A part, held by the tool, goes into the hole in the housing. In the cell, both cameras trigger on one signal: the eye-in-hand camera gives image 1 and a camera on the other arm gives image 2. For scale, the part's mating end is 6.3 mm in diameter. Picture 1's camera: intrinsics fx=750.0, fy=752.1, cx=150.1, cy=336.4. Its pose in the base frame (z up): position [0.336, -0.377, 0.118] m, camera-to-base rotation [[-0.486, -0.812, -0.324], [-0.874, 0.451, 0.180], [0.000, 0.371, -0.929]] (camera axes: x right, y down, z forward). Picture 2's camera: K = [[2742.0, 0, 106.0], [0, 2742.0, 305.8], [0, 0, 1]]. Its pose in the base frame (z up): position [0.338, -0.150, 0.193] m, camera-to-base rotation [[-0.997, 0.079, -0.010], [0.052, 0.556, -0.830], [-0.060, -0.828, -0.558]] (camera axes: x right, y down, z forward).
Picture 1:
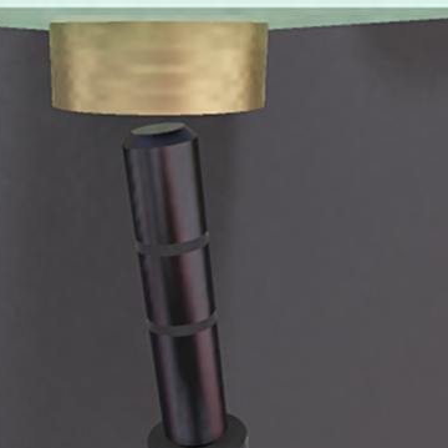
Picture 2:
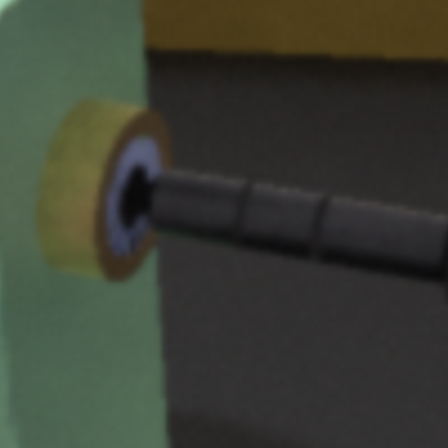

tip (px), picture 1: (158, 128)
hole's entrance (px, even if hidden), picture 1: (158, 104)
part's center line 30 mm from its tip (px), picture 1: (196, 435)
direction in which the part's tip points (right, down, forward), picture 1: [-0.13, -0.90, -0.42]
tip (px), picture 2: (151, 199)
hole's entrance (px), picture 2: (133, 196)
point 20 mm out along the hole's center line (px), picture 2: (326, 236)
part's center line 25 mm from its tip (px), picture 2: (405, 244)
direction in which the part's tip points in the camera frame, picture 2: [-0.95, -0.18, 0.26]
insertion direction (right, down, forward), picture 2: [-0.90, -0.20, 0.39]
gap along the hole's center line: 1.9 mm
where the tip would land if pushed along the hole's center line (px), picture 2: (133, 196)
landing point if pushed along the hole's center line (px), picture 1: (158, 104)
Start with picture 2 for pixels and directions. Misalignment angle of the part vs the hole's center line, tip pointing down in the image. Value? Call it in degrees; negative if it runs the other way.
2
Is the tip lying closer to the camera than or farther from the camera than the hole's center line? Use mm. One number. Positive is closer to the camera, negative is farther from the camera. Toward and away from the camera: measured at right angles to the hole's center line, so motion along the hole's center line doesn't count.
0.0
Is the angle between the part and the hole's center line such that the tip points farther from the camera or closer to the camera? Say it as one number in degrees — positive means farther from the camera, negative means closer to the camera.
-8
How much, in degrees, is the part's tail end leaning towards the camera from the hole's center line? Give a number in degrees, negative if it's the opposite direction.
-8
